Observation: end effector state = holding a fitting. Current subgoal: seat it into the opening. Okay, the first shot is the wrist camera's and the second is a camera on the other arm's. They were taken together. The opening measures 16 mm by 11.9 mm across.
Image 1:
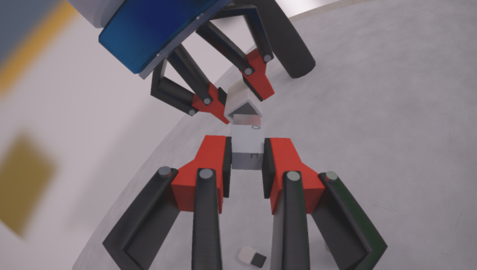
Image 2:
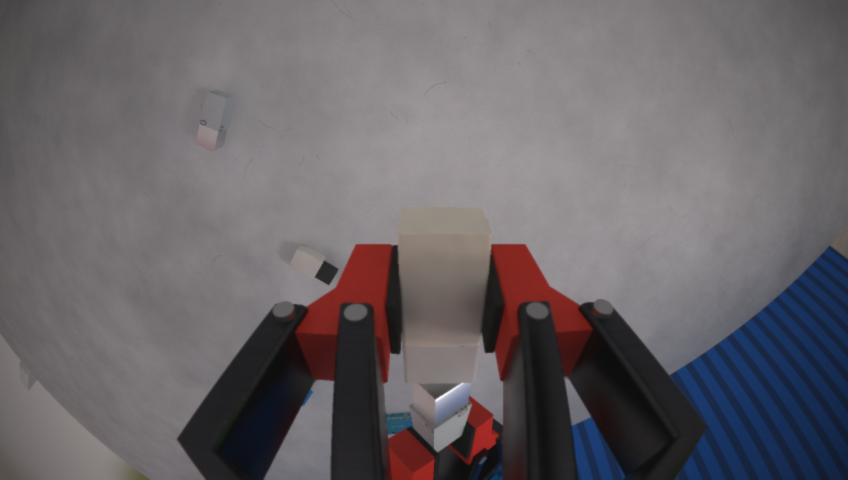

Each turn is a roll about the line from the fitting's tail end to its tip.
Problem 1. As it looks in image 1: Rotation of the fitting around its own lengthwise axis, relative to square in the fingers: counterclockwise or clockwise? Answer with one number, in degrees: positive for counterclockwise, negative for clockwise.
0.0
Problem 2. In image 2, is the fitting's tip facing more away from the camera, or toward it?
toward
